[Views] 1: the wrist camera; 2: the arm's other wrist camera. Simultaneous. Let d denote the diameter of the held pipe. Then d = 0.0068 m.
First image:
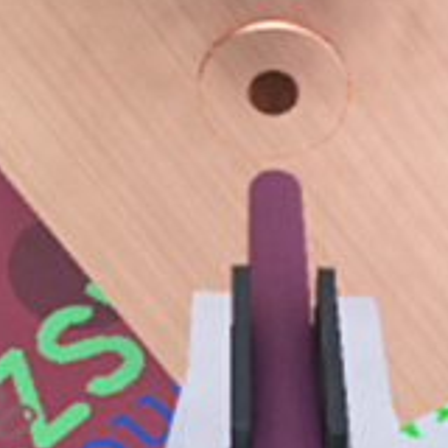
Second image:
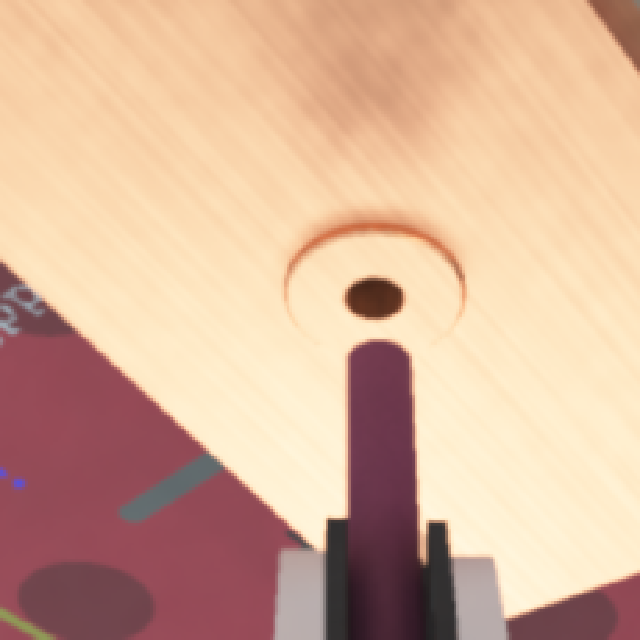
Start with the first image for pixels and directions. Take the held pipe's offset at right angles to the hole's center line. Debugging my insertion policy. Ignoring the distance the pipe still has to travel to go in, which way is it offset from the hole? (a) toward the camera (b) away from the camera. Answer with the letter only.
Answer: b
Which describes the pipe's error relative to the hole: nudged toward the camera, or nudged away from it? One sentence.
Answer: It's nudged away from the camera.
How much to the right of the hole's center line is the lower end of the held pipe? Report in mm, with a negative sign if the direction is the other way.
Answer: -0.4
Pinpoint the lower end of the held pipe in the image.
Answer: [274, 192]
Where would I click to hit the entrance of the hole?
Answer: [273, 93]
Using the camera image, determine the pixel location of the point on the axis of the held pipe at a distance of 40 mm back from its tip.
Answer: [286, 446]
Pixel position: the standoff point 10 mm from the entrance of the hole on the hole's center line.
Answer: [275, 133]
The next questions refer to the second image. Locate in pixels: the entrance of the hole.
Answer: [374, 299]
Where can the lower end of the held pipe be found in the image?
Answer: [378, 362]
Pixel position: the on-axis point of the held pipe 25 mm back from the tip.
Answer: [384, 582]
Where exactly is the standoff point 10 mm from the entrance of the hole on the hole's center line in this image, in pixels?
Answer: [376, 368]
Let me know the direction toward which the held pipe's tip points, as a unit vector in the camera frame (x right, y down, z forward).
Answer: [0.05, -0.55, 0.83]
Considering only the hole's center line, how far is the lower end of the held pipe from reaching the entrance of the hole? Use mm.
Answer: 14.2 mm
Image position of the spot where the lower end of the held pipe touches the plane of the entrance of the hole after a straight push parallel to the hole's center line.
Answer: [376, 262]
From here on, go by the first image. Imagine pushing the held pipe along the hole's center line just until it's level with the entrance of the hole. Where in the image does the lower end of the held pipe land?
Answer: [272, 130]
